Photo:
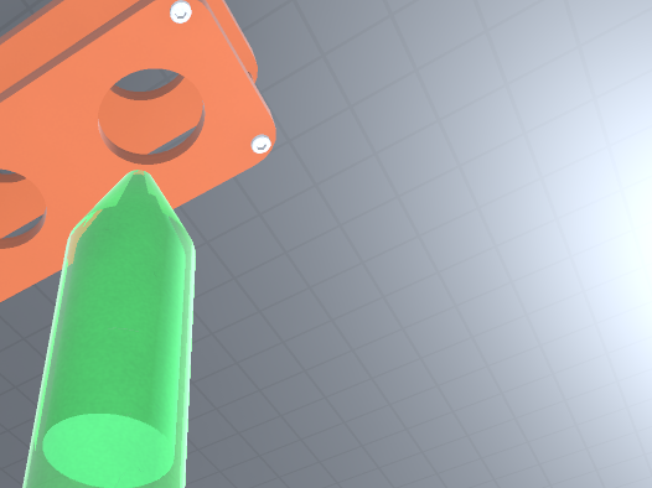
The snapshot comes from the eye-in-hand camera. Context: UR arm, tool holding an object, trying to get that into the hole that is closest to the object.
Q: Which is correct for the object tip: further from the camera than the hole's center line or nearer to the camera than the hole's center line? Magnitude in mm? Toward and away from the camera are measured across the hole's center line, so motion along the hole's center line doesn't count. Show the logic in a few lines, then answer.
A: Tip at (138, 182), hole at (151, 118)
Gap along the axis ≈ 35.5 mm
Pushed straight in, it lands at (131, 100)
Its miss has a component of 21.1 px nearer to the camera
Scale that way ≈ 3.5 px/mm
Offset = 21.1 / 3.5 = 6.0 mm
=> nearer, 6.0 mm
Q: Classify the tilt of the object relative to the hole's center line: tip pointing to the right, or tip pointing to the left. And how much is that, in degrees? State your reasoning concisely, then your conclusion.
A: Tip at (138, 182)
50 mm back along its center line: (119, 347)
If it were straight, that would be at (152, 337)
The difference has a component of 34.2 px to the left
At about 5.27 px/mm, that's 34.2 / 5.27 = 6.5 mm
Its back end leans asin(6.5 / 50) = 7° that way, so its tip points to the right
=> right, 7°
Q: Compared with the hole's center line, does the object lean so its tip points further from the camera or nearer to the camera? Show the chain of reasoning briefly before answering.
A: If it were straight, the object would be seen about 35° from end-on
It's seen about 38° from end-on
Its back end leans 38 - 35 = 3° further from the camera, so its tip points nearer to the camera
=> nearer
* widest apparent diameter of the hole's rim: 108 px
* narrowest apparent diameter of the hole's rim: 94 px
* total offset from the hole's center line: 7.6 mm
